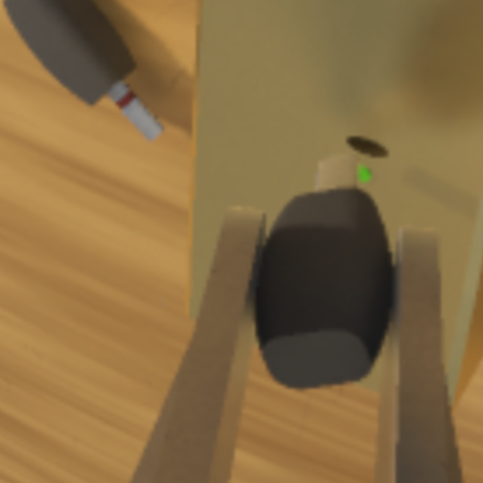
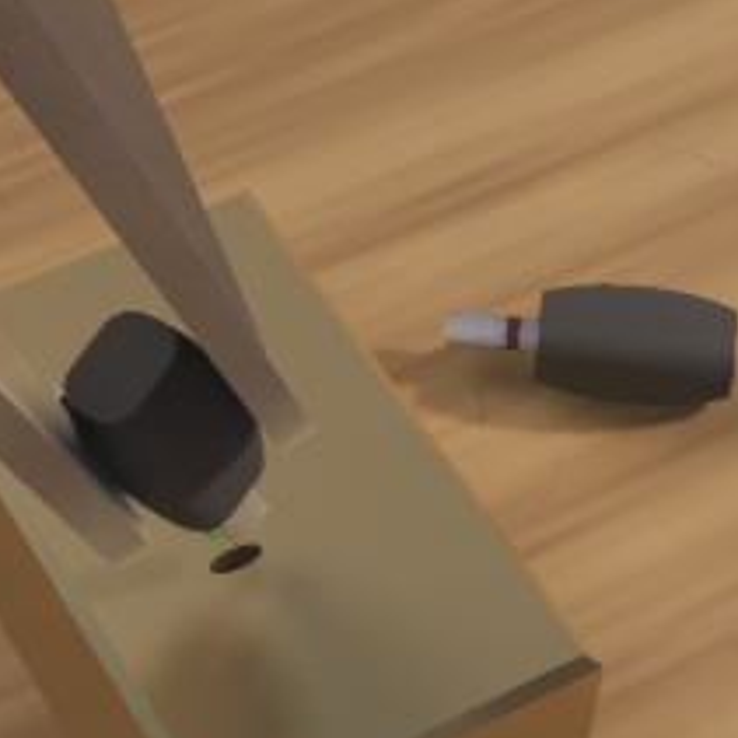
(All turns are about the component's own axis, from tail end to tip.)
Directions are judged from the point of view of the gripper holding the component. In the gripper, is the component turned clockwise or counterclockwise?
Counterclockwise

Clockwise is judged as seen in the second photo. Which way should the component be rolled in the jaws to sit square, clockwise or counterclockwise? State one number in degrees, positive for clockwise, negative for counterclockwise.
21
